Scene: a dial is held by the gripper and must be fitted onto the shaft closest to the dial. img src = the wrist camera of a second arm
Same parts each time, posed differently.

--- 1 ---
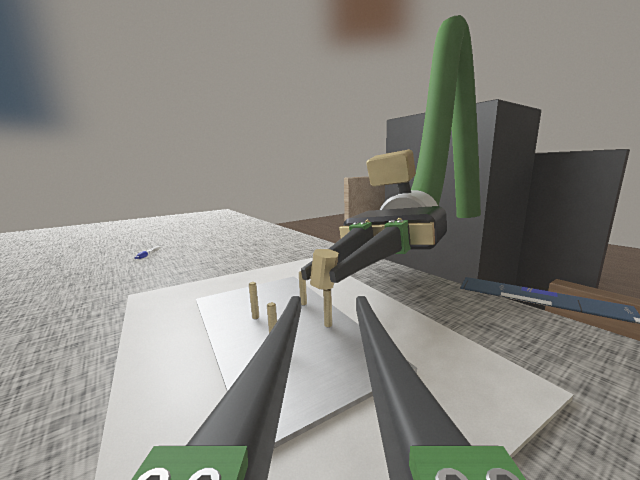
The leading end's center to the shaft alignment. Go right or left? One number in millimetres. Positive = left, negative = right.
-3.4

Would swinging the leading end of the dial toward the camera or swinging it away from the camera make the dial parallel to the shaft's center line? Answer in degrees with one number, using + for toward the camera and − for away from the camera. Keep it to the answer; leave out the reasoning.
3
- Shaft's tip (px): (327, 288)
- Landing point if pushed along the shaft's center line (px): (322, 289)

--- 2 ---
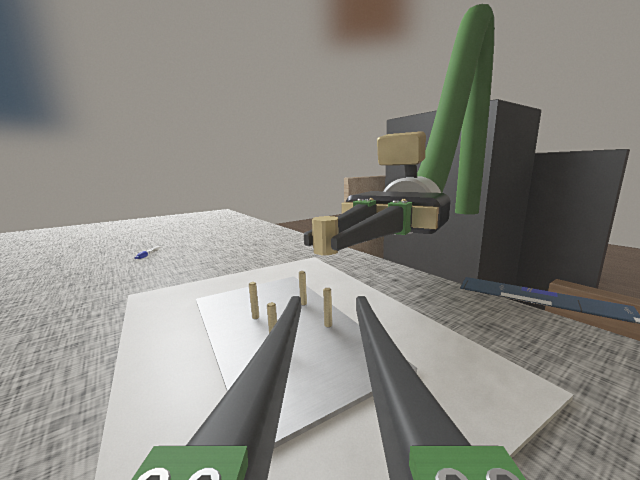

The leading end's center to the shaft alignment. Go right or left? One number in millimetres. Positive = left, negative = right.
0.0

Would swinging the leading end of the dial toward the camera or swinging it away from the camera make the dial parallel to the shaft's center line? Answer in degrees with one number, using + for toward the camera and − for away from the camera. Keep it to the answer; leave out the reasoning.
0
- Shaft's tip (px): (327, 288)
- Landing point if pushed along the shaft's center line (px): (327, 288)
